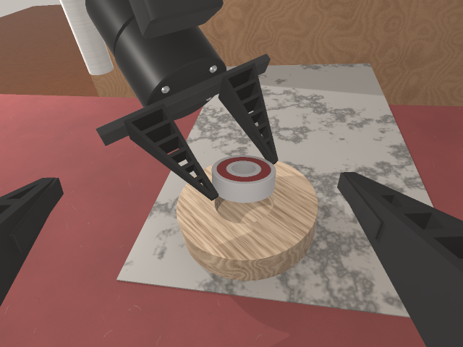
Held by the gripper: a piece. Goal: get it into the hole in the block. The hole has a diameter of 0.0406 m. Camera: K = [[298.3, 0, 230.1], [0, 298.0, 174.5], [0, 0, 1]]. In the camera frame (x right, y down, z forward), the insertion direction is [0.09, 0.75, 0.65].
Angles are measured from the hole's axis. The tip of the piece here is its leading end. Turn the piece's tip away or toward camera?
away
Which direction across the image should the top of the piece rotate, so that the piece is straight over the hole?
Left
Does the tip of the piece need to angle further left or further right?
Further right
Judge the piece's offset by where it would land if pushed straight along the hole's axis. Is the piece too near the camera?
Yes
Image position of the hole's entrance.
(244, 200)
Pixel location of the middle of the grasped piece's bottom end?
(243, 185)
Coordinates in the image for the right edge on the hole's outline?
(273, 198)
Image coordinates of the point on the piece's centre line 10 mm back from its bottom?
(243, 171)
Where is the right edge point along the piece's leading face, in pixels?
(274, 185)
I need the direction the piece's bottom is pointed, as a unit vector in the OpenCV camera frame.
[0.00, 0.88, 0.48]
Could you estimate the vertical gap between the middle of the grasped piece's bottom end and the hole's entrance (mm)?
16.3 mm
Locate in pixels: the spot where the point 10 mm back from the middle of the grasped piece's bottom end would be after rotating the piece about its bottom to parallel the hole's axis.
(242, 173)
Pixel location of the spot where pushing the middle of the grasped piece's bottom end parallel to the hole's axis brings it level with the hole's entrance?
(244, 203)
